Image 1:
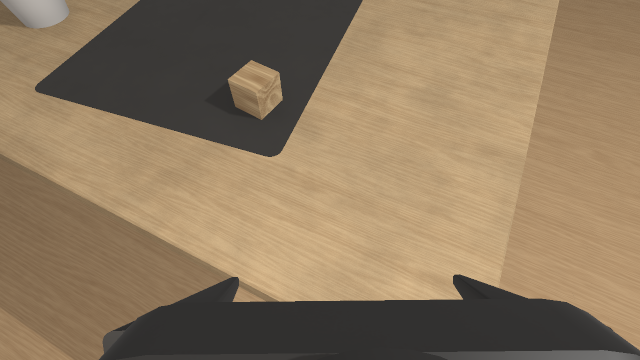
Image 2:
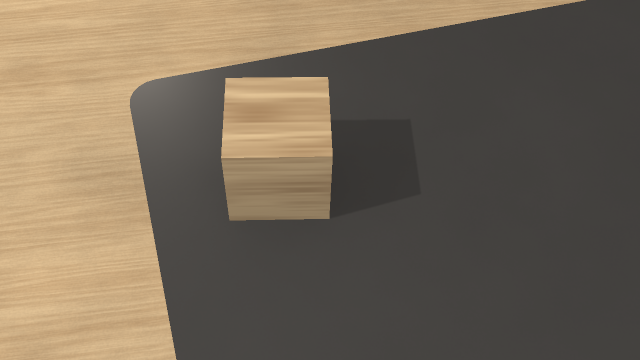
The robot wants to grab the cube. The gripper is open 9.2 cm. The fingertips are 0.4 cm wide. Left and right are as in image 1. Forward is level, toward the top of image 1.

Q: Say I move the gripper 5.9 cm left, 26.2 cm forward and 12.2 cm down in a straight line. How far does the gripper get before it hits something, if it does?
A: About 25.8 cm
